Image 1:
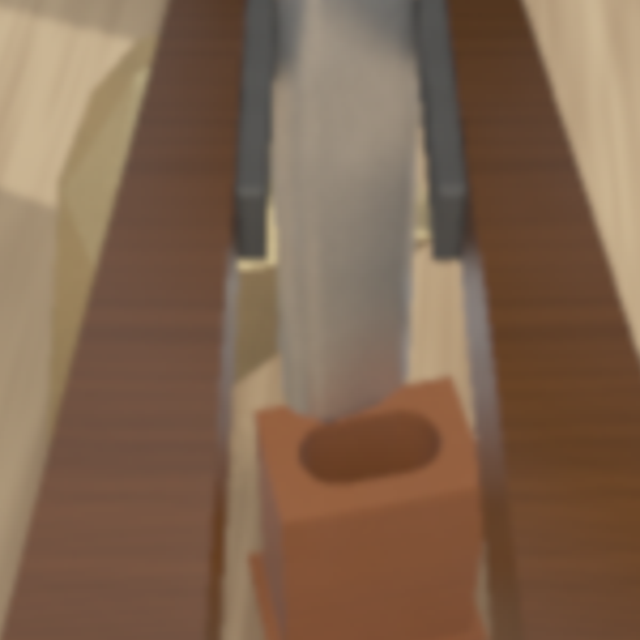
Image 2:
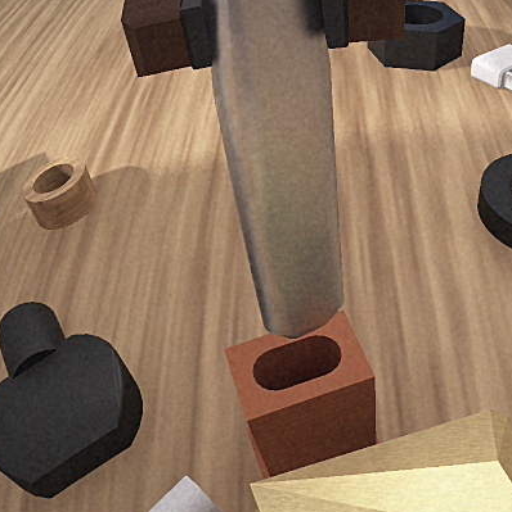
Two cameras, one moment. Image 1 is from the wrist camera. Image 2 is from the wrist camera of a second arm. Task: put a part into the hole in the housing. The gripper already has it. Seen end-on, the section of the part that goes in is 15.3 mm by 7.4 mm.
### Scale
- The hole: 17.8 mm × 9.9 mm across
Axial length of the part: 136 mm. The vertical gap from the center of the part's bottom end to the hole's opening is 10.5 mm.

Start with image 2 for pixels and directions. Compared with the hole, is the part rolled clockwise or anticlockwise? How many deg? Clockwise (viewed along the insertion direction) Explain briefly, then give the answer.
Across its bottom, its midline runs from (283, 334) to (328, 313)
Matched to the hole, that would run from (281, 331) to (330, 316)
So it's rolled about 11° anticlockwise
Final answer: 11° anticlockwise

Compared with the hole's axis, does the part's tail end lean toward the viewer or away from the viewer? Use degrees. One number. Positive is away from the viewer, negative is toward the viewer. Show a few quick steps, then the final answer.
If it were straight, the part would be seen about 38° from end-on
It's seen about 40° from end-on
Its tail end leans 40 - 38 = 2° away from the viewer, so its bottom points toward the viewer
Final answer: 2

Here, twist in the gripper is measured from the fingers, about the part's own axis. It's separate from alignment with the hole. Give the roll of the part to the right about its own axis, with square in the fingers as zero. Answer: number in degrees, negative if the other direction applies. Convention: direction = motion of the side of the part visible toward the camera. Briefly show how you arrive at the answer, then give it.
Across its bottom, its midline runs from (283, 334) to (328, 313)
Square in the fingers, that would run from (280, 327) to (331, 320)
So it's rolled about 23° to the right
Final answer: 23

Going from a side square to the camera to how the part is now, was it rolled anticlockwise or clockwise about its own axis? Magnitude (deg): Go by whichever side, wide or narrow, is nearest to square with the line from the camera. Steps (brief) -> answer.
Across its bottom, its midline runs from (283, 334) to (328, 313)
Square to the camera, that would run from (280, 327) to (331, 319)
So it's rolled about 22° anticlockwise
Final answer: 22° anticlockwise

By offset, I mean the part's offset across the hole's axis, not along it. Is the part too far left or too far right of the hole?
right

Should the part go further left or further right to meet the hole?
left

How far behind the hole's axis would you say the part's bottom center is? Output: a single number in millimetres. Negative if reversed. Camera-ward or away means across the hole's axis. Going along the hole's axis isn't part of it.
0.7

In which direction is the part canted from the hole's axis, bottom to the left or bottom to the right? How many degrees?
1° left
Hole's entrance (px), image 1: (370, 447)
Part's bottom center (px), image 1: (346, 400)
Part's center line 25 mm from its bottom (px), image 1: (346, 262)
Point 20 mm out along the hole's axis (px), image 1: (373, 342)
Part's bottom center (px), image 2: (306, 323)
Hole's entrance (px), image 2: (297, 362)
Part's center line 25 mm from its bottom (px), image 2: (290, 217)
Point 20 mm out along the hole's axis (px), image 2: (283, 295)
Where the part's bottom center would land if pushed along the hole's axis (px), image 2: (311, 356)
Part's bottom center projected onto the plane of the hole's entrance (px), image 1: (346, 452)

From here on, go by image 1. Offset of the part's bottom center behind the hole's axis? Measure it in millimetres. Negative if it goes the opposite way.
-0.9
